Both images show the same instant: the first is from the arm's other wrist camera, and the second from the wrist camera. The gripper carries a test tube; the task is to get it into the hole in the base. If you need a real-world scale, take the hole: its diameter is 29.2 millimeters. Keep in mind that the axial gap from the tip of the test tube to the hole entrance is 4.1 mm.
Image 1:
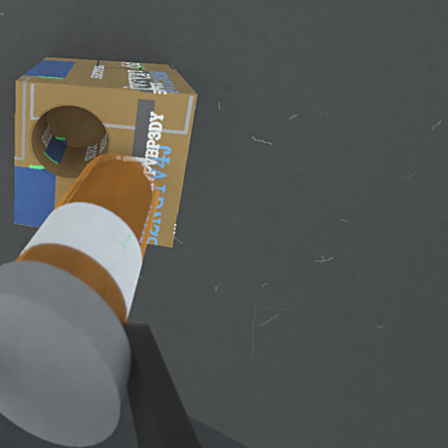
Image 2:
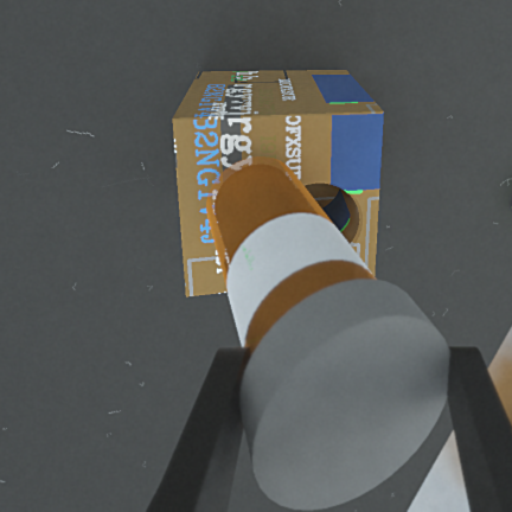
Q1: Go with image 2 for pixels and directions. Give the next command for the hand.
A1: Tilt the test tube's rear end 13.0 degrees left, pivoting on its leading end. Shift the test tube 18 mm right and 15 mm to the far side. Then push it straight in.
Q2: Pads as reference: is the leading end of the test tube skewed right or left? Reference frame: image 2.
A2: left
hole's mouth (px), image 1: [69, 144]
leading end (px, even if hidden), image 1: [119, 187]
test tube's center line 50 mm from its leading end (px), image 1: [72, 283]
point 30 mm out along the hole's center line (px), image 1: [56, 181]
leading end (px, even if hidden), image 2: [254, 199]
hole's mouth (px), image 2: [316, 225]
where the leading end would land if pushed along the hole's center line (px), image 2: [254, 192]
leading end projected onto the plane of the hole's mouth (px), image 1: [119, 182]
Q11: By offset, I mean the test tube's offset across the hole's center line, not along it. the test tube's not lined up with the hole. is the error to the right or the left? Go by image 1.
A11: to the right
